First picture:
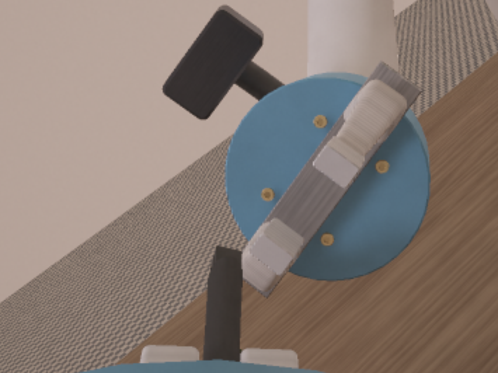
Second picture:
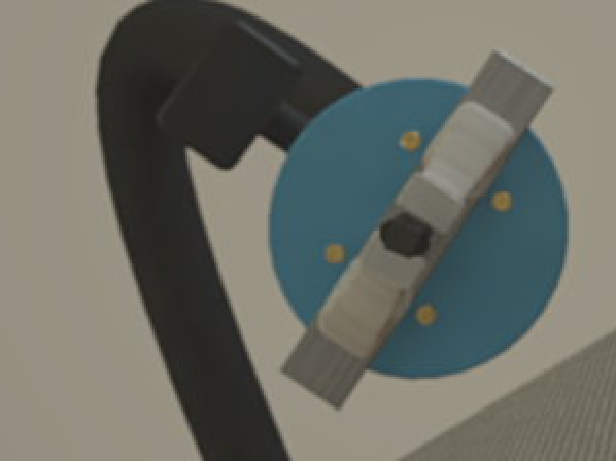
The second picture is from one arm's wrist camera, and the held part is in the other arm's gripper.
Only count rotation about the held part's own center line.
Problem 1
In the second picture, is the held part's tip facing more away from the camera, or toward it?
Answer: Toward
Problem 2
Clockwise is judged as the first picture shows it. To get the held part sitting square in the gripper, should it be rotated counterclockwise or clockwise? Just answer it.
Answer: Counterclockwise
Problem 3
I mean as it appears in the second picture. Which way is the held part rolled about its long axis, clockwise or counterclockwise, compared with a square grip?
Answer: Counterclockwise
